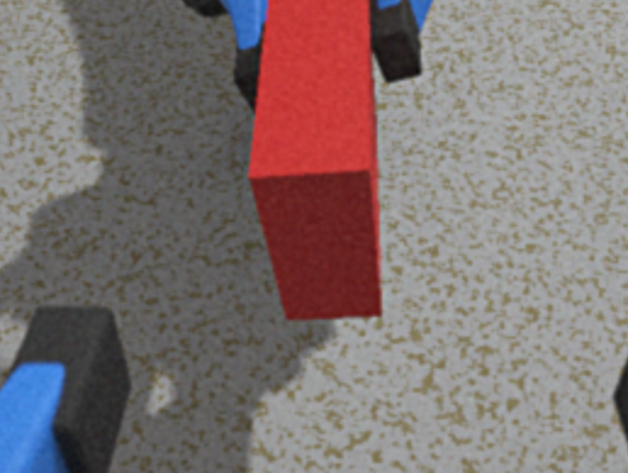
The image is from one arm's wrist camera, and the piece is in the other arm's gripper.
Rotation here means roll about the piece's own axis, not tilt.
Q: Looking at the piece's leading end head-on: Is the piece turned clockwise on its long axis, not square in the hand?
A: yes
